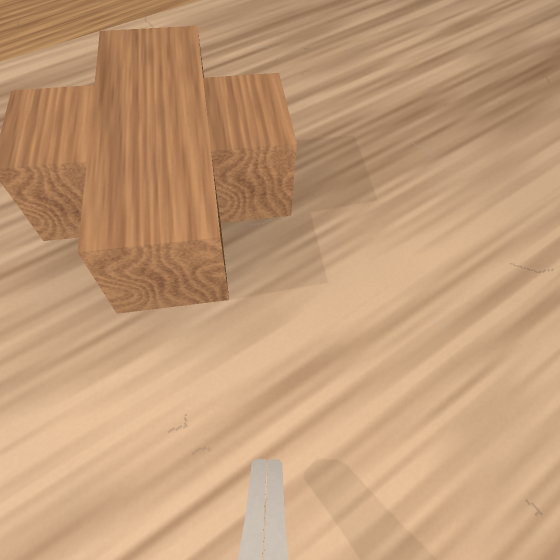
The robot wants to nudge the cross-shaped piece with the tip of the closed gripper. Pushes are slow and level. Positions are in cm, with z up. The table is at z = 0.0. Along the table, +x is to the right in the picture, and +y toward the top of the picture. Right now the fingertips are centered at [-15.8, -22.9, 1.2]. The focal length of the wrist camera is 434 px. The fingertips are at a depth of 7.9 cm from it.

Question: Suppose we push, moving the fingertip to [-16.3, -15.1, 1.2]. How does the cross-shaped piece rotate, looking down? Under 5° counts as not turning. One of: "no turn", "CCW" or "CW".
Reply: CCW

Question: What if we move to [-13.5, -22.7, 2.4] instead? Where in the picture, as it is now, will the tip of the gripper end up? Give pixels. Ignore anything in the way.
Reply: [412, 445]

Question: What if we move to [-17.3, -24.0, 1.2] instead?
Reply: [171, 540]

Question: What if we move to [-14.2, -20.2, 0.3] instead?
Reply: [337, 350]
